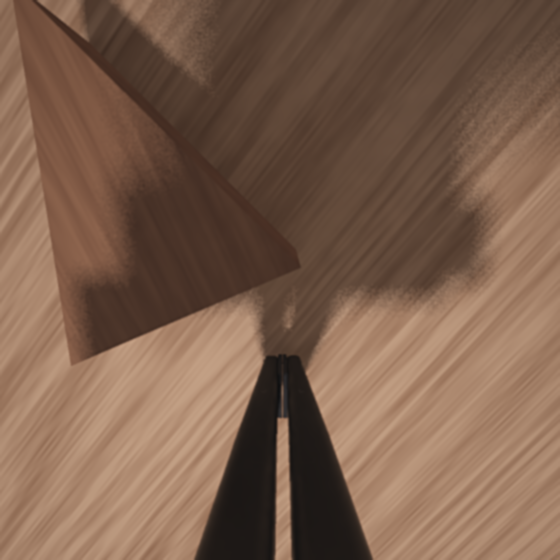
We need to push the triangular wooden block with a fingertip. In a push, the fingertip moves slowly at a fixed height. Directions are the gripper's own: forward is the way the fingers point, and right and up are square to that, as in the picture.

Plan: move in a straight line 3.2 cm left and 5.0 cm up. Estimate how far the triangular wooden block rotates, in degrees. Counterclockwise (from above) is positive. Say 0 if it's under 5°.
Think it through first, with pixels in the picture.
The push goes from (282, 374) to (198, 253).
In the picture, it goes mostly up.
The center of mass is at (154, 214). Projected to the push's height, it's at (168, 212).
The push's line passes through the center of mass.
Pushing up, through the center of mass, slides it with almost no turn.
Answer: 0

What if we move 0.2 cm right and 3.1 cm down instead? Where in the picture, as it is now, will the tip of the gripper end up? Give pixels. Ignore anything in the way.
(288, 441)
